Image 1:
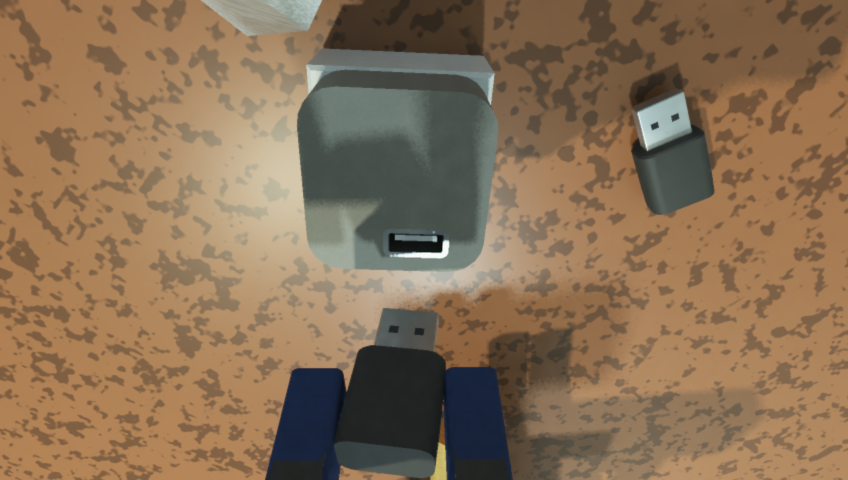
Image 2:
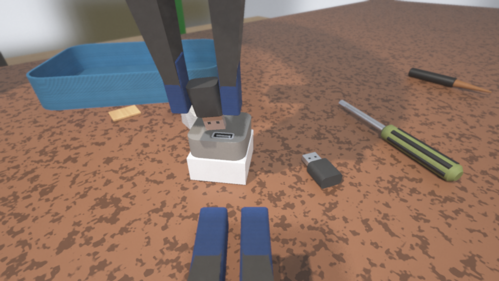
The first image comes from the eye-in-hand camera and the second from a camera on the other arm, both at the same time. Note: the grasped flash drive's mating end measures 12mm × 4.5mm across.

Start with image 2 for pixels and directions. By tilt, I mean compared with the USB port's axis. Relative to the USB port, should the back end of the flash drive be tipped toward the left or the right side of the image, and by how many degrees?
Toward the right side, 10 degrees
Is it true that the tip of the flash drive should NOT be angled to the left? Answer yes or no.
no
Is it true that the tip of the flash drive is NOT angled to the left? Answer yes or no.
yes
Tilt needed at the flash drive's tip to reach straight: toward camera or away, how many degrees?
Toward, 8°
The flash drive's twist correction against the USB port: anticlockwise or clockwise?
The twist correction is clockwise.
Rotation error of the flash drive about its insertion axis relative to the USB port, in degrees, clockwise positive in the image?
-3
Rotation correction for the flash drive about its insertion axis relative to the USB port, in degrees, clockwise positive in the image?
+3
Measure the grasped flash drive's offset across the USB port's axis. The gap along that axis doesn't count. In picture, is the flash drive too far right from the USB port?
No
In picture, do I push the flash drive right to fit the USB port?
Yes
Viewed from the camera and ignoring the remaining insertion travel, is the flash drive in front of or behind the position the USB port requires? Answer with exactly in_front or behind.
in_front
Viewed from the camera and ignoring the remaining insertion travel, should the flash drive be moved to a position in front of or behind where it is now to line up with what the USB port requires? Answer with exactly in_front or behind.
behind
